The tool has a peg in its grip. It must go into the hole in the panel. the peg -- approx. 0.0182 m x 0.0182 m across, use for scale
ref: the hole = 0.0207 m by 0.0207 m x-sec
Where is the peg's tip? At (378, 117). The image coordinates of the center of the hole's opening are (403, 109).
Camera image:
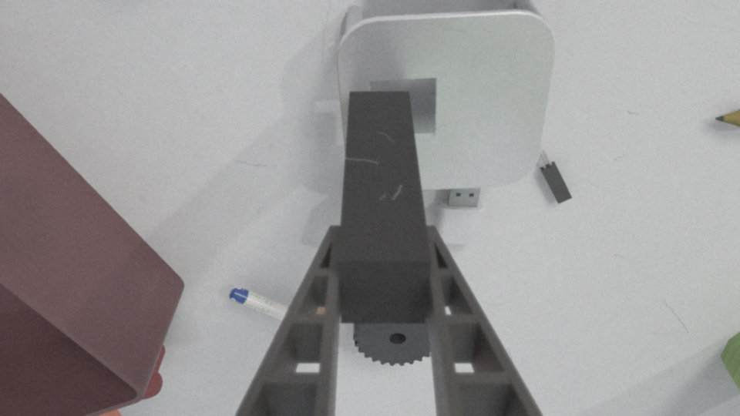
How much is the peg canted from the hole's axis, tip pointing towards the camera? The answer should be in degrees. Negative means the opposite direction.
0
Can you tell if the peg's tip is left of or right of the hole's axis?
Left
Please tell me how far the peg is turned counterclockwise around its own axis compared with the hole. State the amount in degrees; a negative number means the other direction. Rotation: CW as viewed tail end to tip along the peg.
-3
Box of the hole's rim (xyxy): [369, 77, 436, 139]
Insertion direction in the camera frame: [0.00, -0.61, 0.80]
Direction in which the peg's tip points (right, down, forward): [0.00, -0.61, 0.80]
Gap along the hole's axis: 3.0 mm
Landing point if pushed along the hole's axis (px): (378, 113)
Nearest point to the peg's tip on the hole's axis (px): (404, 114)
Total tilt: 0°
